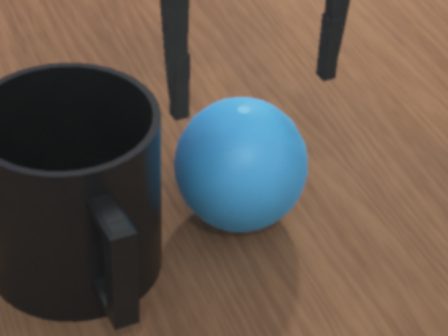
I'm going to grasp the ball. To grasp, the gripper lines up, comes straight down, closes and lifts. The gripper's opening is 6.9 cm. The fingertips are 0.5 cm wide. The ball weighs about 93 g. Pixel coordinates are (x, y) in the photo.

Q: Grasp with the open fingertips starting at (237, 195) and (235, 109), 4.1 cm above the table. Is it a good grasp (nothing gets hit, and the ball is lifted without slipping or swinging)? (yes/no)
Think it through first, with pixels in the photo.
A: Way in: clear.
The fingers overlap it by 2.5 cm from their tips.
Width at the pads: 6.3 cm
Once gripped, the pads press on it about 10° from head-on.
Weight: about 93 g
Center of mass: (240, 165), 0.3 cm horizontally from the middle of where it's gripped
The pads can hold that.
Answer: yes
